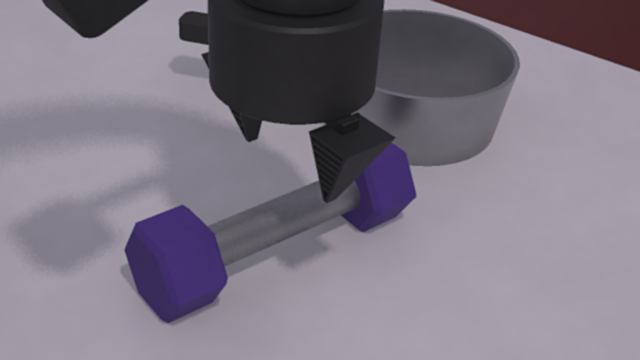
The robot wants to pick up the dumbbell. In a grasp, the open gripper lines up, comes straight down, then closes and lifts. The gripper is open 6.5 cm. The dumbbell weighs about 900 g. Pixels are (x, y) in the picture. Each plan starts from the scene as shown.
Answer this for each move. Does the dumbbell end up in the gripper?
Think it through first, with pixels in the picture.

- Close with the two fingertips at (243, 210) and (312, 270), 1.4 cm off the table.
Way in: clear.
The fingers overlap it by 2.3 cm from their tips.
Width at the pads: 2.3 cm
Once gripped, the pads press on it head-on.
Weight: about 900 g
Center of mass: (278, 219), 0.3 cm horizontally from the middle of where it's gripped
The pads can hold that.
Answer: Yes.

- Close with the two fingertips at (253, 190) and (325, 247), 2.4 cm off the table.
Way in: clear.
The fingers overlap it by 1.2 cm from their tips.
Width at the pads: 2.3 cm
Once gripped, the pads press on it head-on.
Weight: about 900 g
Center of mass: (278, 219), 0.6 cm horizontally from the middle of where it's gripped
The pads can hold that.
Answer: Yes.
